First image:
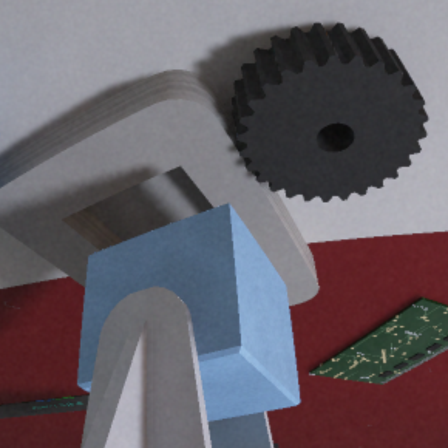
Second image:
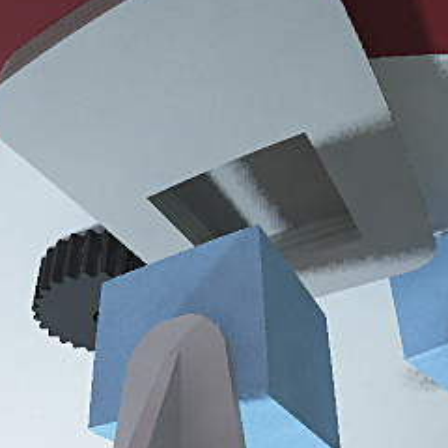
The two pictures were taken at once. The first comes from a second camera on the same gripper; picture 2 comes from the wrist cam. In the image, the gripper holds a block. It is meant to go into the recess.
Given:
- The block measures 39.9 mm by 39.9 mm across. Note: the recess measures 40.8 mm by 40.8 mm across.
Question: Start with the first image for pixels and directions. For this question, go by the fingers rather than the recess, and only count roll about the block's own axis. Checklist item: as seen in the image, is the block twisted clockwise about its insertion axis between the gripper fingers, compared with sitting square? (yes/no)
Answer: No
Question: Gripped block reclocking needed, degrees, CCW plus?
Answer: -2°
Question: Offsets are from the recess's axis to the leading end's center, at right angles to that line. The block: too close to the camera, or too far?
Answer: Too close
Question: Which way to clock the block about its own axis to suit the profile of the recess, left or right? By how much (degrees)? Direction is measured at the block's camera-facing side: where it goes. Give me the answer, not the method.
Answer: 0°
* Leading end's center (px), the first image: (192, 267)
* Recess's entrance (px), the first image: (155, 232)
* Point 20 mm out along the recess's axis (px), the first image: (154, 287)
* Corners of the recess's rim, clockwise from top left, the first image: (61, 219), (180, 165), (243, 246), (137, 281)
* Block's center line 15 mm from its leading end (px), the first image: (194, 315)
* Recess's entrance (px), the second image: (261, 217)
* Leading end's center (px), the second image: (219, 295)
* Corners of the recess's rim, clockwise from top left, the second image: (146, 197), (305, 132), (363, 238), (229, 281)
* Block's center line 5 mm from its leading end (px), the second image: (219, 313)
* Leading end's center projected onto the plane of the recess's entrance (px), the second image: (218, 236)
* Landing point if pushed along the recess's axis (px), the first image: (190, 215)
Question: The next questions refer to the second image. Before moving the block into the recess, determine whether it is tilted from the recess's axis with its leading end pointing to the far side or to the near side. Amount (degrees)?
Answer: 0°
